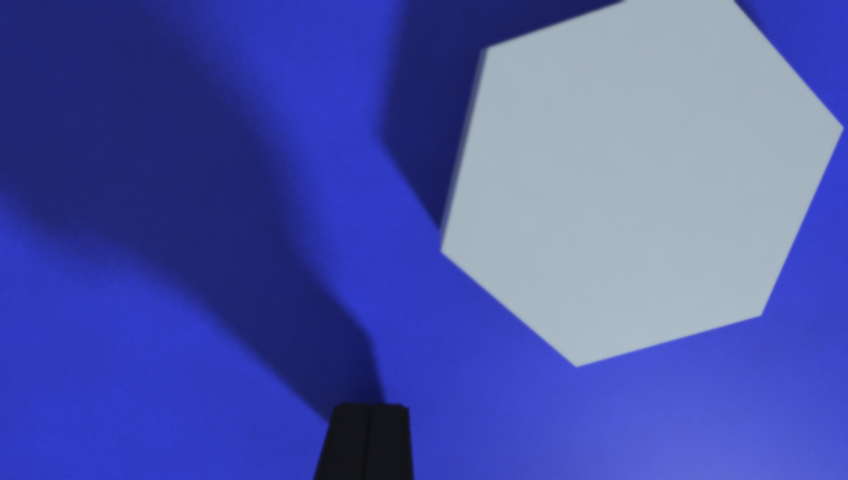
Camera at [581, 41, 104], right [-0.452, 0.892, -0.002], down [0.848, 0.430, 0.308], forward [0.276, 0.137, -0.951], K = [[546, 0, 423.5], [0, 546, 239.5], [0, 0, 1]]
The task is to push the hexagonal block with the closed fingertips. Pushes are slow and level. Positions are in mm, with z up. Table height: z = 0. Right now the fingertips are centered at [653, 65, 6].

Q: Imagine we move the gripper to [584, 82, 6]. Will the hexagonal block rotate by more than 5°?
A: No.

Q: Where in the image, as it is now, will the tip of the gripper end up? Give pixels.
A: [619, 187]
